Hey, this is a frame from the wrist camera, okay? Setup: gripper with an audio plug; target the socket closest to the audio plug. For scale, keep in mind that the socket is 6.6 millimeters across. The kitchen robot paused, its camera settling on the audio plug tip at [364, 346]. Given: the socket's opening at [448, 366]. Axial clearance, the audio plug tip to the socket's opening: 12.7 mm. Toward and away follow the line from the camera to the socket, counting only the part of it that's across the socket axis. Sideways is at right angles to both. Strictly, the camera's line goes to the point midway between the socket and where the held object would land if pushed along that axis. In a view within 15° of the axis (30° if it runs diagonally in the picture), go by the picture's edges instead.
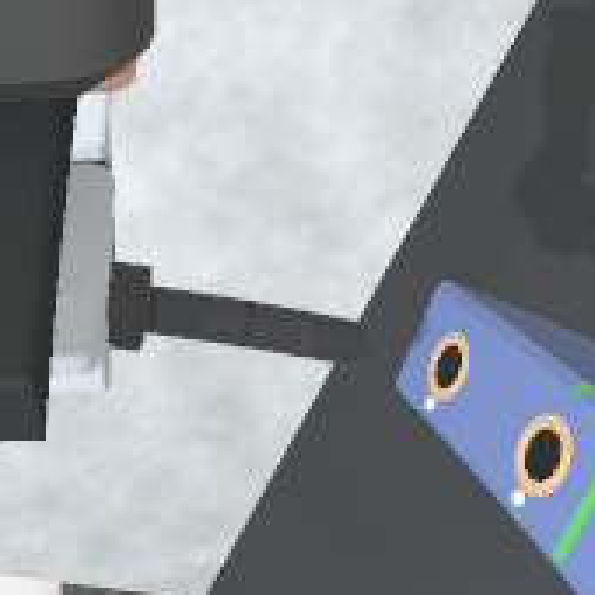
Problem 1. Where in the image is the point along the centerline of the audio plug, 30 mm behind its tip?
[144, 309]

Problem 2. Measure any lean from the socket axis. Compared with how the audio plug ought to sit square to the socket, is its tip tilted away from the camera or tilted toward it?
Toward it

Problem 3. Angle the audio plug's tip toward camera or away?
away

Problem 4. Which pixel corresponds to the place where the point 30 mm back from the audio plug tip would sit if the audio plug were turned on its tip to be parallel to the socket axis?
[151, 291]

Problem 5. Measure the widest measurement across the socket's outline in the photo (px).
45 px

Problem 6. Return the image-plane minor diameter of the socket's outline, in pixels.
25 px

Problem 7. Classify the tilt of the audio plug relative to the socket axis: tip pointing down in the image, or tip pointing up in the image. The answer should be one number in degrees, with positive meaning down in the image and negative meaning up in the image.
-4.8

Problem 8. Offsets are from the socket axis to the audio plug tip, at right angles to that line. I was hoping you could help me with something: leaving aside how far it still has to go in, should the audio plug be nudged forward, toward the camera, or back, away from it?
forward

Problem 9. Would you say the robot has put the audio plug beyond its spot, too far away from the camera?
Yes

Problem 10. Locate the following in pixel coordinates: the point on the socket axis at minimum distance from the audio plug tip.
[371, 342]

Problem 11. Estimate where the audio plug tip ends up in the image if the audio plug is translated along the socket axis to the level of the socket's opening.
[440, 370]
